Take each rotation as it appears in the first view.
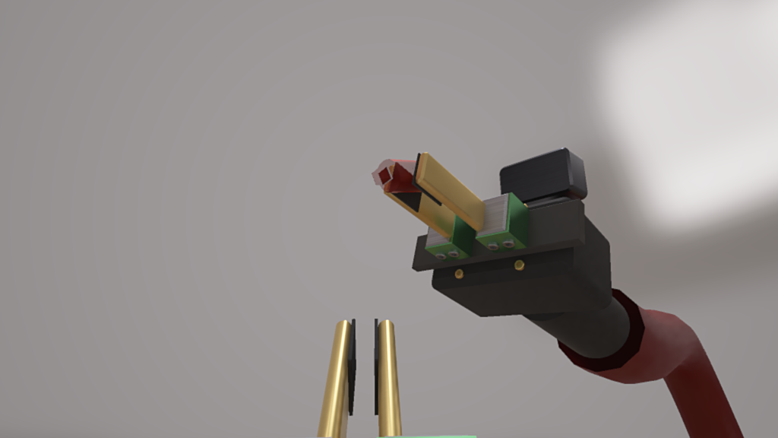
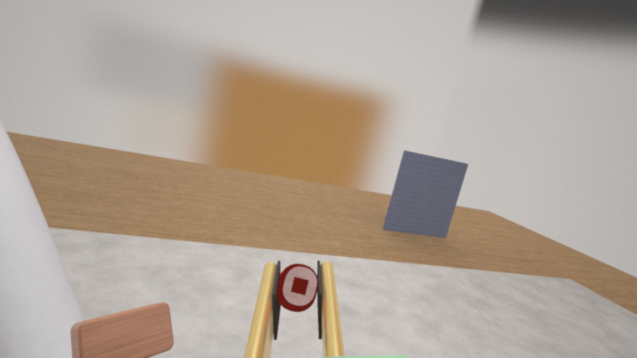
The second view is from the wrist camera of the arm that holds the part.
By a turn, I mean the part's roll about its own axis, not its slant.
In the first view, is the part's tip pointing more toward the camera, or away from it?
Toward
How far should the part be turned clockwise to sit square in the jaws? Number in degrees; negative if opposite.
14
